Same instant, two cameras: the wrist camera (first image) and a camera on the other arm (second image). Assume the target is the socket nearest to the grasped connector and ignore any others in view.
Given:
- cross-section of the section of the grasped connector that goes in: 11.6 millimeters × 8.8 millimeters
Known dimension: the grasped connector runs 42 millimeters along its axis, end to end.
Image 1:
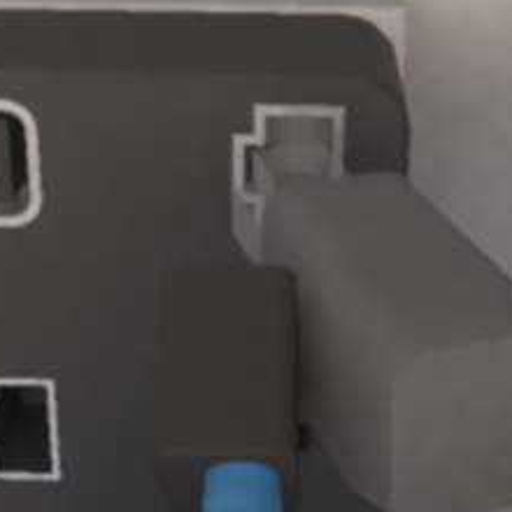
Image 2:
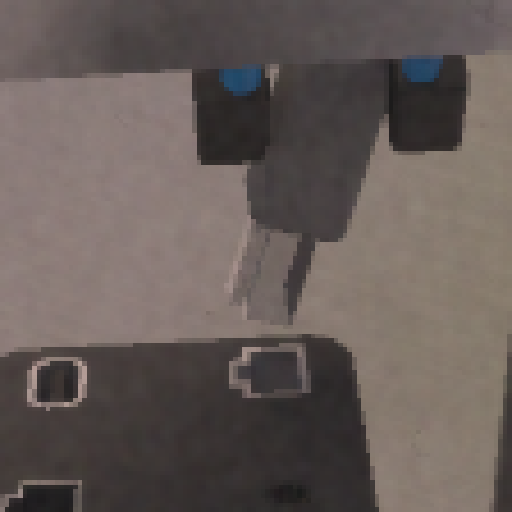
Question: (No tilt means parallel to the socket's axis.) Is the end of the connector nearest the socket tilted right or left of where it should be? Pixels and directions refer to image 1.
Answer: left

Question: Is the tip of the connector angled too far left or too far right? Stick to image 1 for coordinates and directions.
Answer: Too far left

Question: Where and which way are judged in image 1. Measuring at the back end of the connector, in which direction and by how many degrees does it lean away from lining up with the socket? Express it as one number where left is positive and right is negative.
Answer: -18°

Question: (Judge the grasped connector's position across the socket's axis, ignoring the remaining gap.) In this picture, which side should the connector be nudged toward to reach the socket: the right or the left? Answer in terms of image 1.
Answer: It should be nudged toward the right.

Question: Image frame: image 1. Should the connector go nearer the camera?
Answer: No

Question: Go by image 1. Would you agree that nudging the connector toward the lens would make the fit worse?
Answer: Yes

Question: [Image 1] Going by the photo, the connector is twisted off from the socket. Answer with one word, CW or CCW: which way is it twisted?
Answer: CCW
